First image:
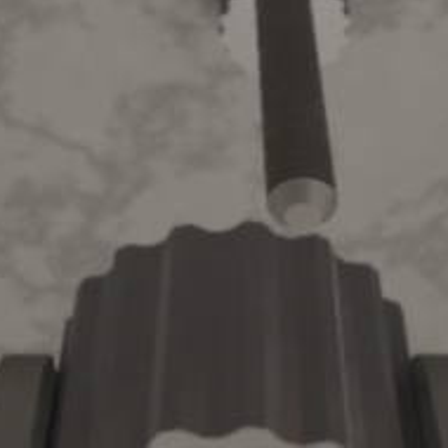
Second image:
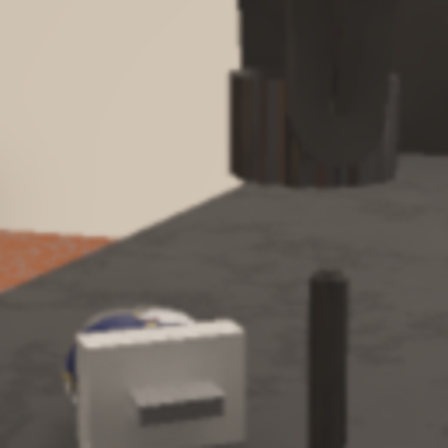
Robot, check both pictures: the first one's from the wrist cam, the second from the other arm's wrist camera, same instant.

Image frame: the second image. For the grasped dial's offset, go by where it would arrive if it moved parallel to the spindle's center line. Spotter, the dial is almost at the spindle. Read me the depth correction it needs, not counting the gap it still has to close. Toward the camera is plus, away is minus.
-8.5 mm
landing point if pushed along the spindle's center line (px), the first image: (231, 177)
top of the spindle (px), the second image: (329, 267)
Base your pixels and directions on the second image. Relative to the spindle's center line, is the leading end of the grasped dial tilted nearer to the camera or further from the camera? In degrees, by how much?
1.4 deg further
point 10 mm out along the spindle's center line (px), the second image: (330, 212)
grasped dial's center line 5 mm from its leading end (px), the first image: (234, 394)
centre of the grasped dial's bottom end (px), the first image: (235, 338)
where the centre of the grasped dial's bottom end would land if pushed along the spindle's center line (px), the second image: (311, 278)
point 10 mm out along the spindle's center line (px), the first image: (311, 301)
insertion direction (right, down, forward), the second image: [-0.03, 0.98, 0.21]
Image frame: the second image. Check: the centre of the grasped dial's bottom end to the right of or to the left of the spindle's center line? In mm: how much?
3.1 mm left
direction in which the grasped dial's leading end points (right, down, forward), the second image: [-0.04, 0.97, 0.23]
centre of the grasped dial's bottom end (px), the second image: (312, 174)
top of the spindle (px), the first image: (303, 216)
